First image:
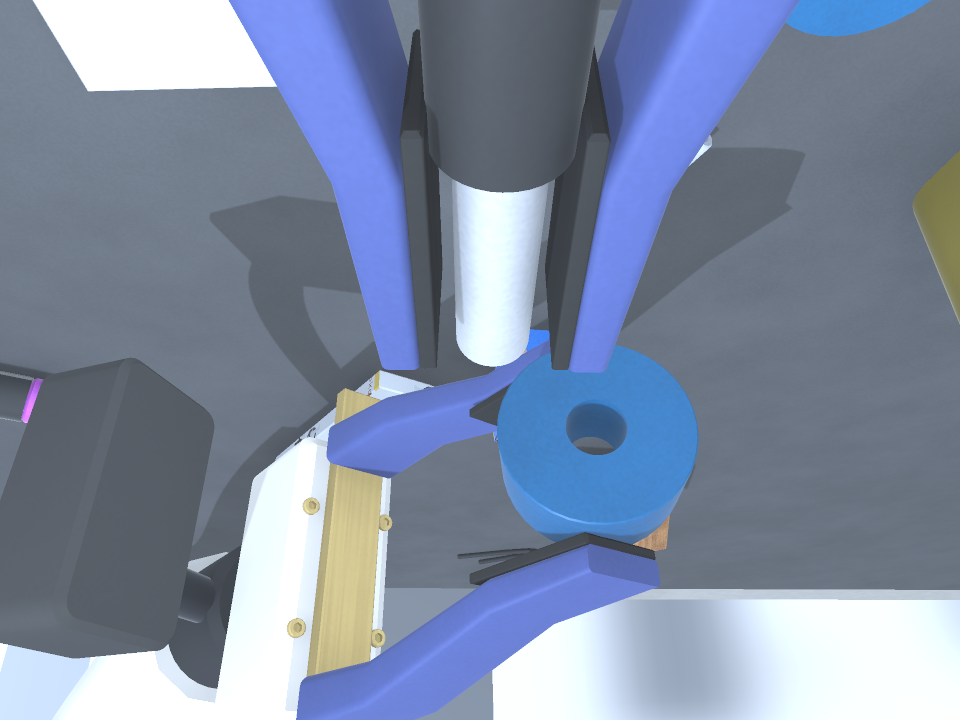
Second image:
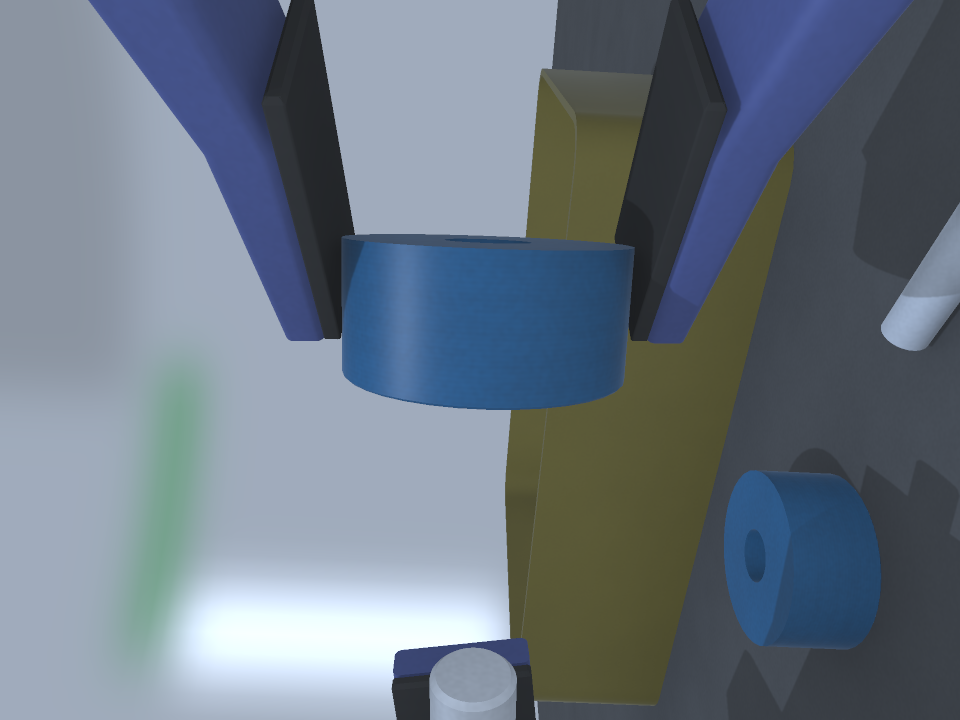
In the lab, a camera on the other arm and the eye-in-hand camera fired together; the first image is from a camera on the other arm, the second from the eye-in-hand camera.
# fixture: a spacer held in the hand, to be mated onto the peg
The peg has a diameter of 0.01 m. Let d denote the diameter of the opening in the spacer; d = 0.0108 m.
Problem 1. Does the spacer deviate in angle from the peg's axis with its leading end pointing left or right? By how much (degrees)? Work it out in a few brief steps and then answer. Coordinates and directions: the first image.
Leading end at (596, 426)
10 mm back along its center line: (593, 448)
If it were straight, that would be at (588, 450)
The difference has a component of 4.6 px right
At about 5.36 px/mm, that's 4.6 / 5.36 = 0.9 mm
Its tail end leans asin(0.9 / 10) = 5° that way, so its leading end points left
Answer: Left, 5 degrees
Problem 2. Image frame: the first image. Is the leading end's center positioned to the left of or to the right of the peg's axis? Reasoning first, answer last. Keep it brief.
Leading end at (596, 426), peg at (492, 338)
Gap along the axis ≈ 30.0 mm
Pushed straight on, it lands at (628, 330)
Its miss has a component of 132.5 px right
Scale that way ≈ 7.18 px/mm
Offset = 132.5 / 7.18 = 18.5 mm
Answer: Right
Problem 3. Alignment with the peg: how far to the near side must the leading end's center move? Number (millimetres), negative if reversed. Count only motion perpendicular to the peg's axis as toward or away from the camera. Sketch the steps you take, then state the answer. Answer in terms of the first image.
The first image: leading end at (596, 426), peg at (492, 338)
The second image: leading end at (483, 372), peg at (473, 673)
Let g be the gap along the axis, d the offset away from the first image's camera, and s the offset to the right in the first image
s ≈ 18.4 mm
In the first image it looks 14.7 mm out along the axis: 0.56 g - 0.82 d + 0.14 s = 14.7
In the second image it looks 35.2 mm out along the axis: 0.75 g + 0.16 d + 0.64 s = 35.2
Solving: g = 30.0 mm, d = 5.7 mm
Answer: +5.7
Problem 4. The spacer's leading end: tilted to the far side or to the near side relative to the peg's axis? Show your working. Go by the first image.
Leading end at (596, 426)
10 mm back along its center line: (593, 448)
If it were straight, that would be at (588, 450)
The difference has a component of 2.4 px to the far side
At about 4.78 px/mm, that's 2.4 / 4.78 = 0.5 mm
Its tail end leans asin(0.5 / 10) = 3° that way, so its leading end points to the near side
Answer: Near side
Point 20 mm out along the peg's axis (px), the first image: (489, 406)
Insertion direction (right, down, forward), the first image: [0.01, -0.52, -0.85]
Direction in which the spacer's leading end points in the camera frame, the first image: [-0.08, -0.50, -0.86]
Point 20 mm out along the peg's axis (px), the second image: (474, 519)
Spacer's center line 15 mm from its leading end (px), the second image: (487, 253)
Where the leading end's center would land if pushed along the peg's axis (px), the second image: (481, 574)
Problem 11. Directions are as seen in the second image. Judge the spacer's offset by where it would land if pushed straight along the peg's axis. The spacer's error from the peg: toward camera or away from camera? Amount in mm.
Away from camera, 19.2 mm.
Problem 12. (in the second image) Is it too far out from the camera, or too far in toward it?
Too far out from the camera, 19.2 mm.
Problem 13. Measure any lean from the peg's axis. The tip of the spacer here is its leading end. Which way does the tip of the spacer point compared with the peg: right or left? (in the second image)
Left
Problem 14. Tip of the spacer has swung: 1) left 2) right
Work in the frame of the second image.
1
